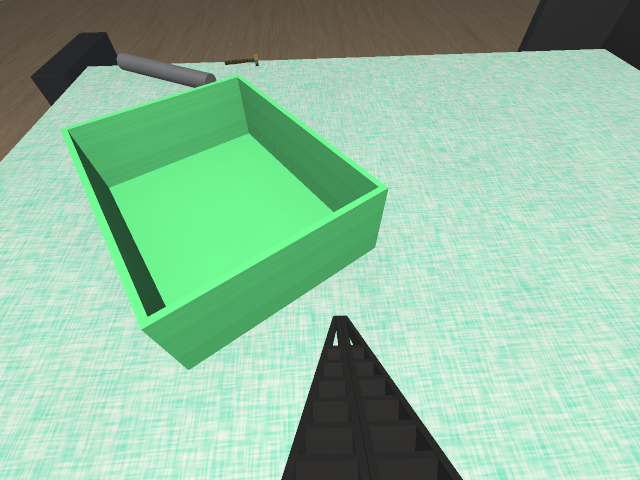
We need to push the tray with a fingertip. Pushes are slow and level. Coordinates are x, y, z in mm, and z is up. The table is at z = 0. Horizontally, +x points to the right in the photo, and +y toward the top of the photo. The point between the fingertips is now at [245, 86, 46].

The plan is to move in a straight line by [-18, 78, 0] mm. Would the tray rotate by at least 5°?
Yes

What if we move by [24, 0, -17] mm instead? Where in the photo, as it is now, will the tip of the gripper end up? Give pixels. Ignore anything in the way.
[386, 334]
